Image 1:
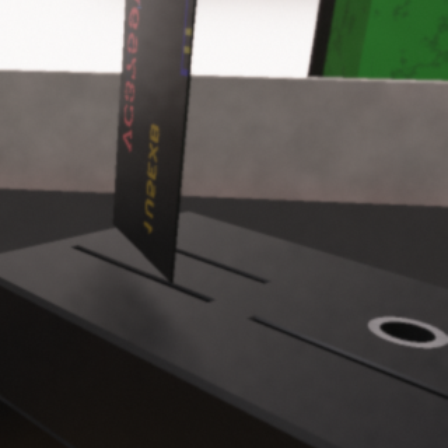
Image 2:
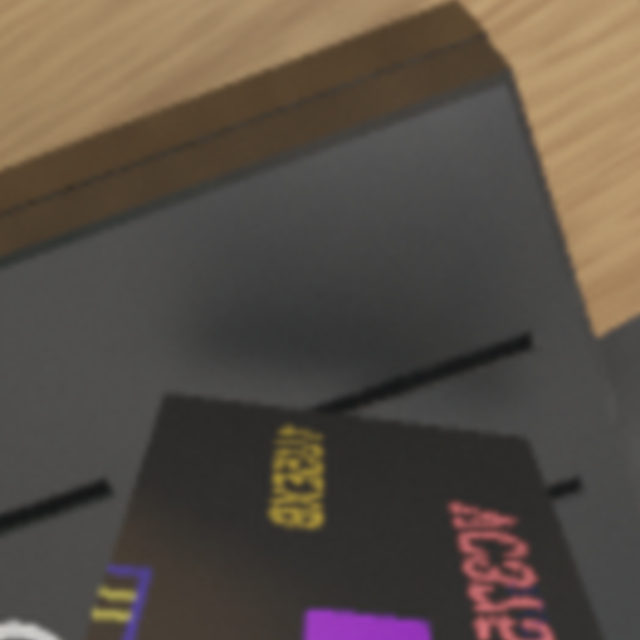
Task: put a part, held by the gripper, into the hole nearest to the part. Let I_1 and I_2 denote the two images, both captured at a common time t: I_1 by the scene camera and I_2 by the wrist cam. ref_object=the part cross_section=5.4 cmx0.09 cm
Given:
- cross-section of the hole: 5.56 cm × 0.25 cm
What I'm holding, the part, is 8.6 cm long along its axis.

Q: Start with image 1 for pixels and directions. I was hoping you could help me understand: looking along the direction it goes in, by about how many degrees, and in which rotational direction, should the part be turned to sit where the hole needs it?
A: 28.3° counterclockwise

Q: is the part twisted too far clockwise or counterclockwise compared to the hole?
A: clockwise

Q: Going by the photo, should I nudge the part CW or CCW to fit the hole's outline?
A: Nudge it 28.3° CCW.

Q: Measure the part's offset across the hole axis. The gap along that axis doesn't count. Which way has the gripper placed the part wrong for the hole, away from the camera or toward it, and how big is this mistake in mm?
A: Toward the camera, 1.7 mm.

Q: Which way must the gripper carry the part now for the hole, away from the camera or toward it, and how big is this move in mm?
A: Away from the camera, 1.7 mm.

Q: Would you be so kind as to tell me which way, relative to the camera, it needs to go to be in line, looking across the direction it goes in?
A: Away from the camera
